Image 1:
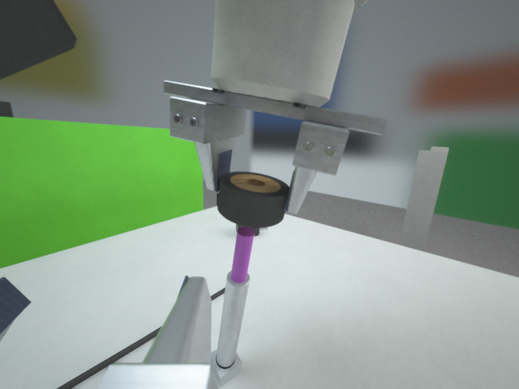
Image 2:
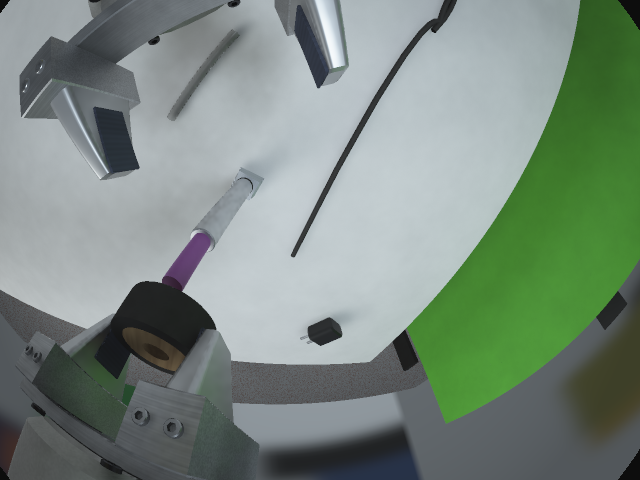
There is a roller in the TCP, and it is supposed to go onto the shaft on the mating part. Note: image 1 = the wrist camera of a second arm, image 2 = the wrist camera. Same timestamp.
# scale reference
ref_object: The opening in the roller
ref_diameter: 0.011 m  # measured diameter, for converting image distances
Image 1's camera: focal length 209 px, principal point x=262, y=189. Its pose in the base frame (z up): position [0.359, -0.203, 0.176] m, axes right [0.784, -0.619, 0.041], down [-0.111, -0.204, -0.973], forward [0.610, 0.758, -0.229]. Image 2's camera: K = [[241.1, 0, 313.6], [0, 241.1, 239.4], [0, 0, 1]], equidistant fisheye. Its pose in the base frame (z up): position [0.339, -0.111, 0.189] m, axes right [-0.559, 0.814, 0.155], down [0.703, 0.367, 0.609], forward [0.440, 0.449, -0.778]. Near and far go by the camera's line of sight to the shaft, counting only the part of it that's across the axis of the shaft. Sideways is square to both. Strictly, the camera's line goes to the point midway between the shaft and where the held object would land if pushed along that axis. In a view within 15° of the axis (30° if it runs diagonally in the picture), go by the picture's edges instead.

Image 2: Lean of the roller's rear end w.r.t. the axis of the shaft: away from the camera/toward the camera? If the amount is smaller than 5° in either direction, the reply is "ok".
ok
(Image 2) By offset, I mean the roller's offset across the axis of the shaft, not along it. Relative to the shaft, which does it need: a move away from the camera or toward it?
toward
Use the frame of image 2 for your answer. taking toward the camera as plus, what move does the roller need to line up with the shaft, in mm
+4.8 mm
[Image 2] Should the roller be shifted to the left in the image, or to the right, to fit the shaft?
It should be shifted to the left.
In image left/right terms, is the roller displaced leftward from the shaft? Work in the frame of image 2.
No
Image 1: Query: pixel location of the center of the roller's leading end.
x=250, y=210
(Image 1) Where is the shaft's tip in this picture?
x=245, y=231
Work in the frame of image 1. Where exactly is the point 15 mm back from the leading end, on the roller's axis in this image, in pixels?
x=255, y=186
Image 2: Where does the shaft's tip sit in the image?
x=172, y=285
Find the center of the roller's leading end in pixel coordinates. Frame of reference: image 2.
x=172, y=315
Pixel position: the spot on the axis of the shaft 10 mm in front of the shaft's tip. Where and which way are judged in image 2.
x=161, y=302
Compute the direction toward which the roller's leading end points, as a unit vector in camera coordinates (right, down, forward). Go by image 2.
[0.01, -0.55, 0.83]
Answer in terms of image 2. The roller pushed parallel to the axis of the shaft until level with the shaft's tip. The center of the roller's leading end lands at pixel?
x=181, y=299
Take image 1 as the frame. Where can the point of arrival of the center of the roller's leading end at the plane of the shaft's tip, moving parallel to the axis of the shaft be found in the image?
x=248, y=224
